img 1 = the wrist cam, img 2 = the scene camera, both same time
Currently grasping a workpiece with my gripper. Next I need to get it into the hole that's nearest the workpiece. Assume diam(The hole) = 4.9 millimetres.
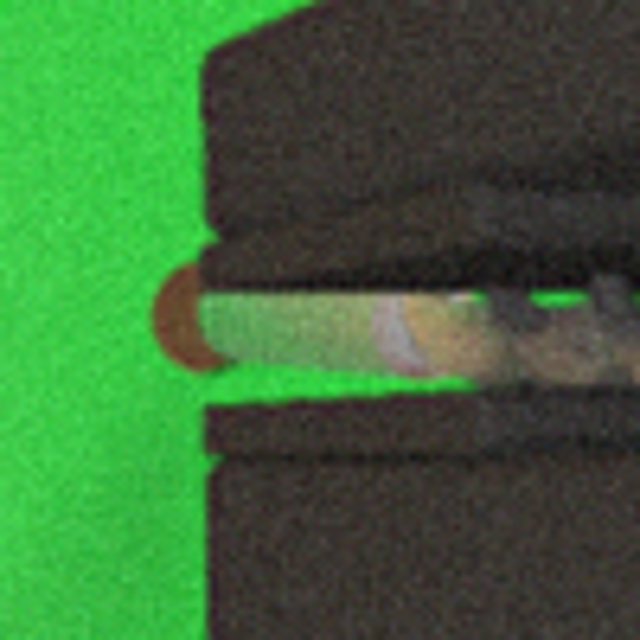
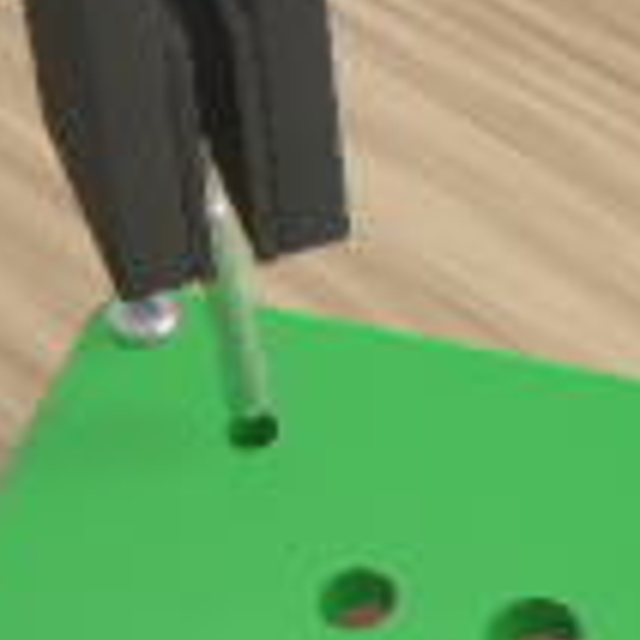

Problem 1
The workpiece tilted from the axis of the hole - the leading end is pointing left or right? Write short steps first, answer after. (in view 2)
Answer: Leading end at x=248, y=406
10 mm back along its center line: x=232, y=331
If it were straight, that would be at x=235, y=328
The difference has a component of 3.8 px left
At about 11.76 px/mm, that's 3.8 / 11.76 = 0.3 mm
Its tail end leans asin(0.3 / 10) = 2° that way, so its leading end points right
Final answer: Right
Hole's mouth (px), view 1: x=208, y=316
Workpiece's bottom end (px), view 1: x=241, y=314
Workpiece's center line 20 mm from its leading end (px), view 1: x=375, y=322
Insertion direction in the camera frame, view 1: [-0.31, 0.02, 0.95]
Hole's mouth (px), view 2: x=251, y=430
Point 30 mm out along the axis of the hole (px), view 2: x=211, y=191
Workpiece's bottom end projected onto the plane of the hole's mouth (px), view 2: x=253, y=434
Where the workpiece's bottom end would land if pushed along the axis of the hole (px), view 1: x=222, y=316
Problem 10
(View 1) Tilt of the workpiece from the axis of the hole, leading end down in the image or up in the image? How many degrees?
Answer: 2° up
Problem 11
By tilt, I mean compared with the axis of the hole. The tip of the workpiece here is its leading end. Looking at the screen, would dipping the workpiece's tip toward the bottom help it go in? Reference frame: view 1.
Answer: Yes
